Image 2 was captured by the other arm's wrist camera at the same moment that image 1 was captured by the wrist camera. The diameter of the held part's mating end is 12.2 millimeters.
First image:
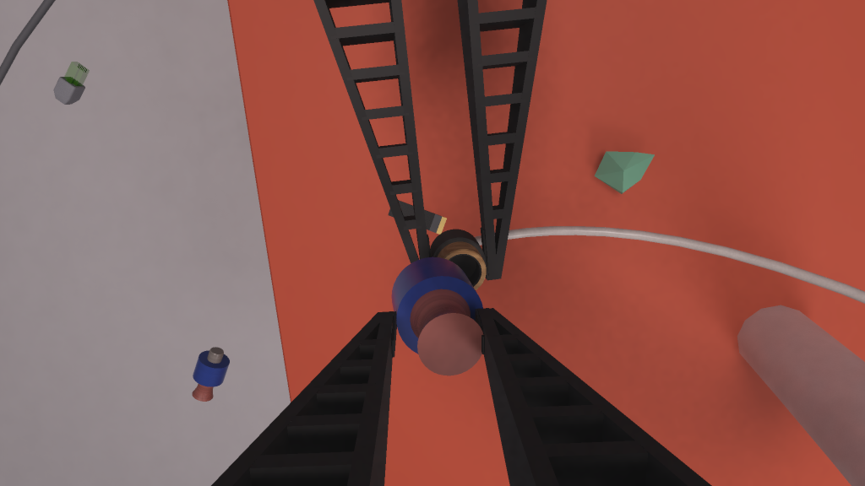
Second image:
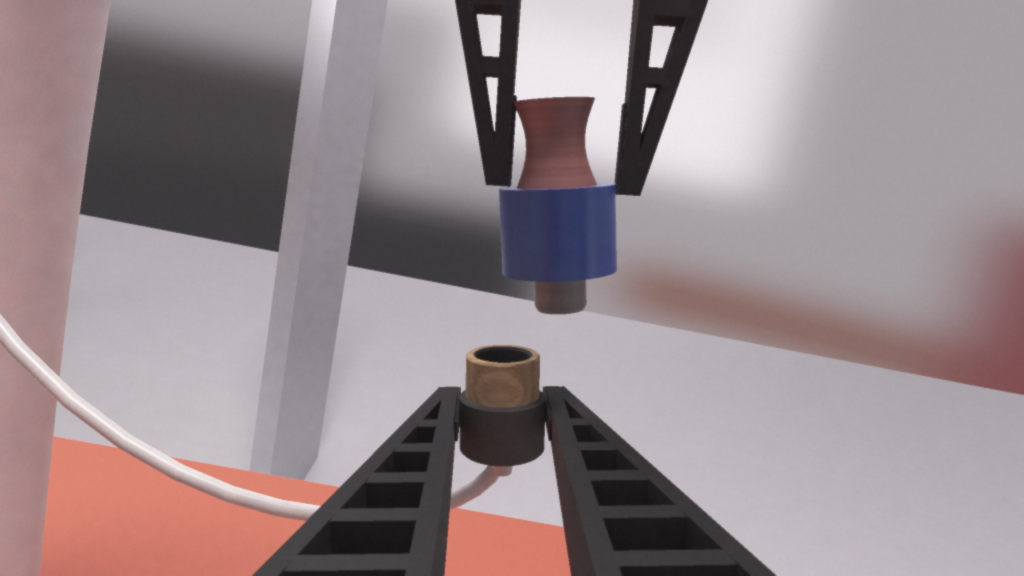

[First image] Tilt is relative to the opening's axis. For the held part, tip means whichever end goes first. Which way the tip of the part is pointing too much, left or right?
It points too much to the left.
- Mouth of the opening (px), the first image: (462, 272)
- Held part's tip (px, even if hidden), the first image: (428, 286)
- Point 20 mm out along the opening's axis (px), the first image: (470, 291)
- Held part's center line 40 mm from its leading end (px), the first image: (446, 333)
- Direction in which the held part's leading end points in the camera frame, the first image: [-0.14, -0.26, 0.96]
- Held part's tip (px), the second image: (560, 309)
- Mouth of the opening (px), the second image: (503, 354)
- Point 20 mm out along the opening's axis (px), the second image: (503, 271)
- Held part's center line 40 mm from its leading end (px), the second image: (555, 135)
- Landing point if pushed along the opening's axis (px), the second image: (559, 354)
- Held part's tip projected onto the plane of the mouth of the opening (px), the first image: (425, 276)
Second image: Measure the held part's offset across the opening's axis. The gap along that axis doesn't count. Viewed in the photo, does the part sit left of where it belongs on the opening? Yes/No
No
